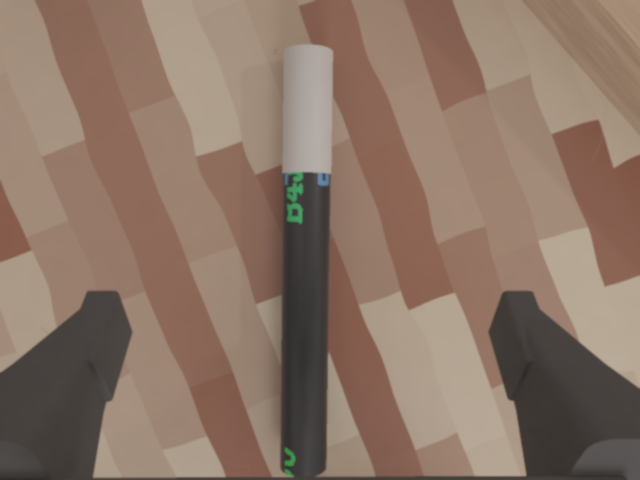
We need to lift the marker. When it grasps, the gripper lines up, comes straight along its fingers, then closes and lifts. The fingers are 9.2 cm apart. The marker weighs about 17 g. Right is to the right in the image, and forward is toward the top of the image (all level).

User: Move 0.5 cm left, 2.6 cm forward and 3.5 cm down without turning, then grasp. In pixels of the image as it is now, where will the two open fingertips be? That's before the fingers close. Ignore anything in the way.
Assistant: (147, 208) and (443, 209)

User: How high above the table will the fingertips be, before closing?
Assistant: 2.1 cm

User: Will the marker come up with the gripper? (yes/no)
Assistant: no

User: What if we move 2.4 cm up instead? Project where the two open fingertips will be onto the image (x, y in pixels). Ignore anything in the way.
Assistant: (86, 333) and (533, 333)

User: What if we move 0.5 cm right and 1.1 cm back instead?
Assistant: (146, 354) and (512, 353)

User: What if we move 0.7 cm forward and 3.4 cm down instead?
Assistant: (162, 270) and (458, 270)
